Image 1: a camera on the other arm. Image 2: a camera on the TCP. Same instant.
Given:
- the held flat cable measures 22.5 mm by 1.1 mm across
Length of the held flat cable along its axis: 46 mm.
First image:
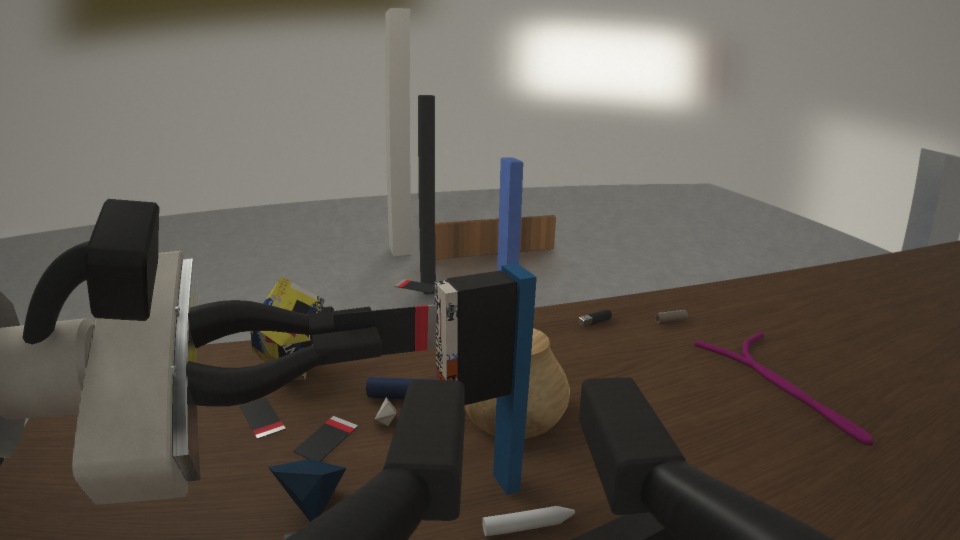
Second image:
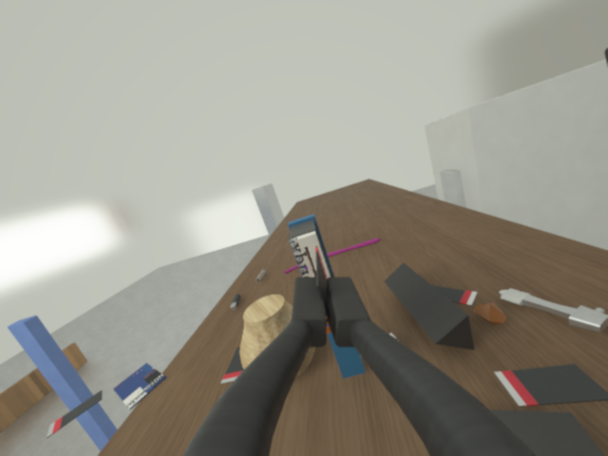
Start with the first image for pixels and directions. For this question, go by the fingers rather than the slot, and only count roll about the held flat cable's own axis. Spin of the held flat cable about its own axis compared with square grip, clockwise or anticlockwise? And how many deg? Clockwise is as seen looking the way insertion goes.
17.5 degrees anticlockwise
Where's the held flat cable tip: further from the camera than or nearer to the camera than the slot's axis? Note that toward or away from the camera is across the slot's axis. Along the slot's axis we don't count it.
nearer
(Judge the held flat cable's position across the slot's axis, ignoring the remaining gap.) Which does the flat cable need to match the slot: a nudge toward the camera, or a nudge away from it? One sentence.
It needs a nudge away from the camera.
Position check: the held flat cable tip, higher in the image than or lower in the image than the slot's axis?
lower
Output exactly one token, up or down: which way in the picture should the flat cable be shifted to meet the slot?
up
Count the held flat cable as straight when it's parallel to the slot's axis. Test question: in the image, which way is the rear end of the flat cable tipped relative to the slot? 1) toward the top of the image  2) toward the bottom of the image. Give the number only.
1
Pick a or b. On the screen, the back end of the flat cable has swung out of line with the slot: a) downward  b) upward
b
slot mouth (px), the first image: [440, 321]
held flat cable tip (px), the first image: [435, 327]
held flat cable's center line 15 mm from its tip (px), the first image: [403, 330]
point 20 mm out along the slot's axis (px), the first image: [399, 328]
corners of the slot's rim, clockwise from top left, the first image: [439, 298], [440, 299], [441, 343], [440, 342]
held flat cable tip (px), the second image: [322, 264]
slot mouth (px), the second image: [312, 265]
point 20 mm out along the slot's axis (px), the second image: [314, 282]
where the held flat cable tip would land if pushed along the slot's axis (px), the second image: [321, 261]
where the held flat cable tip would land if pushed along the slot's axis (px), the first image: [444, 325]
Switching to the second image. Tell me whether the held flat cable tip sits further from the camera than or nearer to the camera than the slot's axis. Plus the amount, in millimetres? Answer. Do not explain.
1.4 mm nearer
